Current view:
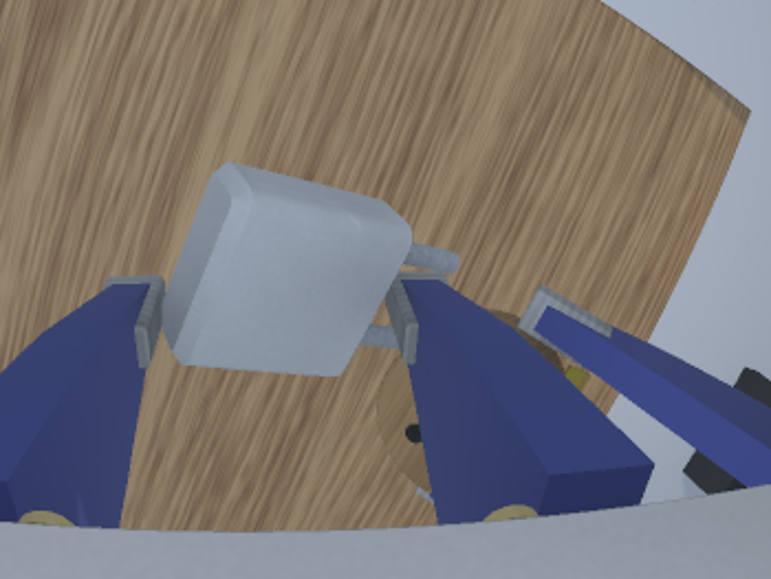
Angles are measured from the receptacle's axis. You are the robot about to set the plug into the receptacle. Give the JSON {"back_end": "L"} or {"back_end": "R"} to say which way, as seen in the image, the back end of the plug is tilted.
{"back_end": "L"}

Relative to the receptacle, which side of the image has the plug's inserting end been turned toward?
Right

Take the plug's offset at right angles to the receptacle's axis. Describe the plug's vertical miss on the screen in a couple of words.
Too far up

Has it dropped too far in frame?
No

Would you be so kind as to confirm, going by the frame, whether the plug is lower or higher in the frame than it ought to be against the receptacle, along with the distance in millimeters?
Higher, 26 mm

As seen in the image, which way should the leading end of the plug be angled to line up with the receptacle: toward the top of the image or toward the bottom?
top

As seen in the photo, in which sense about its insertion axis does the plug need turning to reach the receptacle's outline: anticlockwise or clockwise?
anticlockwise

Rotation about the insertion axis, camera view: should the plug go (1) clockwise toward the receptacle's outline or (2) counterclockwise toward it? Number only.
2

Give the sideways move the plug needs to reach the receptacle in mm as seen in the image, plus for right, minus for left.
-1 mm
